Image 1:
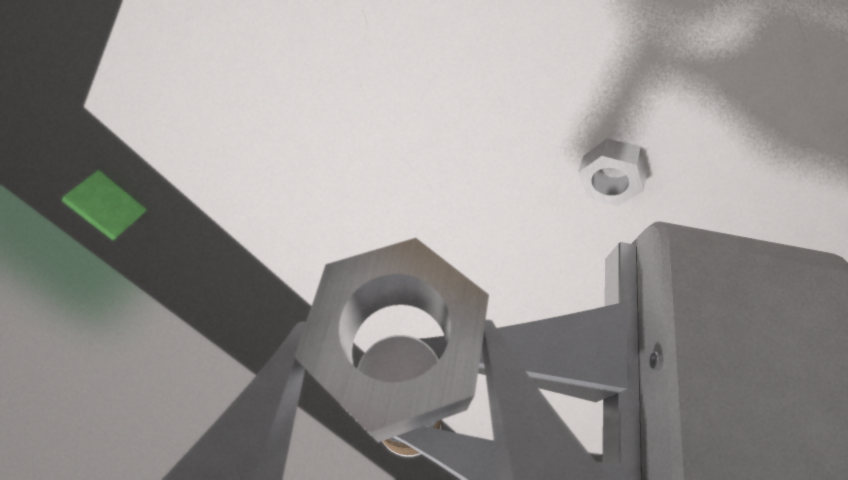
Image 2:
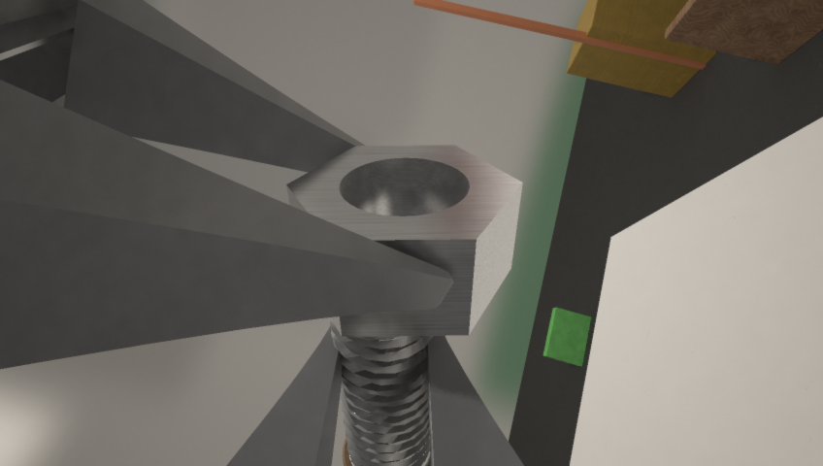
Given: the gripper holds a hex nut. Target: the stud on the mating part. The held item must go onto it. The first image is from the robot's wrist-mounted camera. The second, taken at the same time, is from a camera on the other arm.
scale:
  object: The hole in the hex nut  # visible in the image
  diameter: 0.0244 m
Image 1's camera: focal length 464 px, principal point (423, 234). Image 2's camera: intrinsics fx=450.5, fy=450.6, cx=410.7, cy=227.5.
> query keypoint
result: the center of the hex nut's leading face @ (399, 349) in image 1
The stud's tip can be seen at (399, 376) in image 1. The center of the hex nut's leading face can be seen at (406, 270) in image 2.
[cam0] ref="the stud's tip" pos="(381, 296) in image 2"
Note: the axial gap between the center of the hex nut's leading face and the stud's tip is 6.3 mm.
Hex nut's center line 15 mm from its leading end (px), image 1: (396, 332)
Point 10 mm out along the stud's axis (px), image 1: (397, 368)
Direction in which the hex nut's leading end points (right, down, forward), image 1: [0.00, 0.48, 0.88]
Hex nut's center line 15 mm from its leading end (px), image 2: (404, 208)
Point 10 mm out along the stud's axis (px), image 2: (379, 258)
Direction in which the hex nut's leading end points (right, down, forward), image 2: [0.01, 0.85, 0.53]
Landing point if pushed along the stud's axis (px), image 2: (406, 293)
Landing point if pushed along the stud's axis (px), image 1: (400, 356)

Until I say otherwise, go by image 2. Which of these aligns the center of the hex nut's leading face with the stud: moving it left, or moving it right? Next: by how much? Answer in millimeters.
5 mm left

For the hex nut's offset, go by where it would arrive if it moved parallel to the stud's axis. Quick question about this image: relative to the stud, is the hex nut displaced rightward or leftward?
It's displaced rightward.

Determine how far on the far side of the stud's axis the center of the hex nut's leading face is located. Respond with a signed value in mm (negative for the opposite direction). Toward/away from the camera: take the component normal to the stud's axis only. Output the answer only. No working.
1

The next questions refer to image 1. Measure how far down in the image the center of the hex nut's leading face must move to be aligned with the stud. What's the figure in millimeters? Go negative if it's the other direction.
5

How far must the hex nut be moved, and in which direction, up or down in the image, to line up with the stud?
5 mm down
